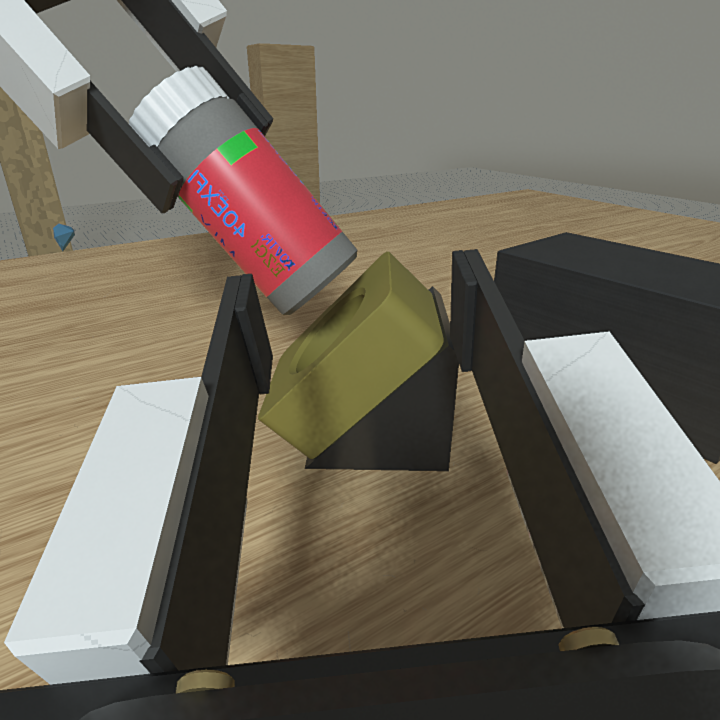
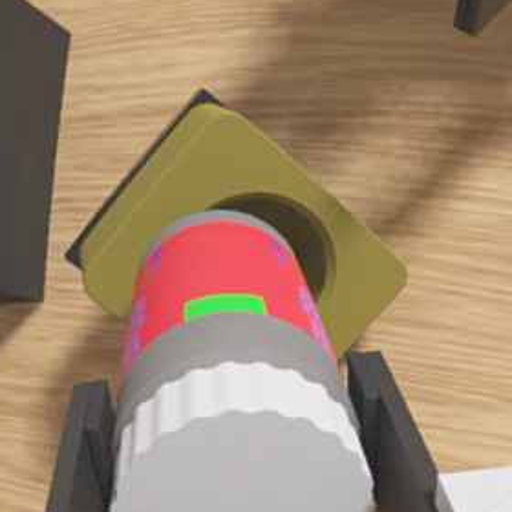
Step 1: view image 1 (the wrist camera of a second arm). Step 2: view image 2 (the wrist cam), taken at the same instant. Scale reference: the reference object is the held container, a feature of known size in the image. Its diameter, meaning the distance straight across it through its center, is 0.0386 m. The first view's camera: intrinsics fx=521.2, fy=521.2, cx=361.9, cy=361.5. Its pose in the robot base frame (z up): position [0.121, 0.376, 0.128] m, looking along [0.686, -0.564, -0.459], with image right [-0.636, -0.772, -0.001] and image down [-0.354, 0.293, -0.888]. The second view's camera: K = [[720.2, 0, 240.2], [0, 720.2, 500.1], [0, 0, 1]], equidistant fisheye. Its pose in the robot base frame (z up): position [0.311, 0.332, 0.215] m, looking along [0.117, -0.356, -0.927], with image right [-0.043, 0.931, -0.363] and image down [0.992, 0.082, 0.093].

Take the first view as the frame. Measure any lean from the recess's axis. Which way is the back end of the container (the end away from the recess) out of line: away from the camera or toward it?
Away from the camera

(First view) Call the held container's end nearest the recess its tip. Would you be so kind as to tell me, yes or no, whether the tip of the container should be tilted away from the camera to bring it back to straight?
Yes

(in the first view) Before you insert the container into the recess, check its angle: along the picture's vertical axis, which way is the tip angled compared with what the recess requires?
Down

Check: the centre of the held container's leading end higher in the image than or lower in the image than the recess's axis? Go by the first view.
higher

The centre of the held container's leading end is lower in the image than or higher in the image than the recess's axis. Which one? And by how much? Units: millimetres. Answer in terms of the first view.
higher, 12.0 mm
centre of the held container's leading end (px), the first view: [322, 286]
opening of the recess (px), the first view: [326, 330]
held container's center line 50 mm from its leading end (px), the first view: [234, 182]
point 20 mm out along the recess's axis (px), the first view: [287, 296]
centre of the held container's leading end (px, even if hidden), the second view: [218, 285]
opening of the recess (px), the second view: [254, 276]
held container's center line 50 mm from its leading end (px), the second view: [230, 394]
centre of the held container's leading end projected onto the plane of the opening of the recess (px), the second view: [208, 270]
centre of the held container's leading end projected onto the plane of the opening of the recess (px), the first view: [345, 306]

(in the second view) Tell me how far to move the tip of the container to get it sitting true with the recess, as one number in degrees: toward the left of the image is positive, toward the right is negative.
9°

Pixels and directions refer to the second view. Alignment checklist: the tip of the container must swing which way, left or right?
left
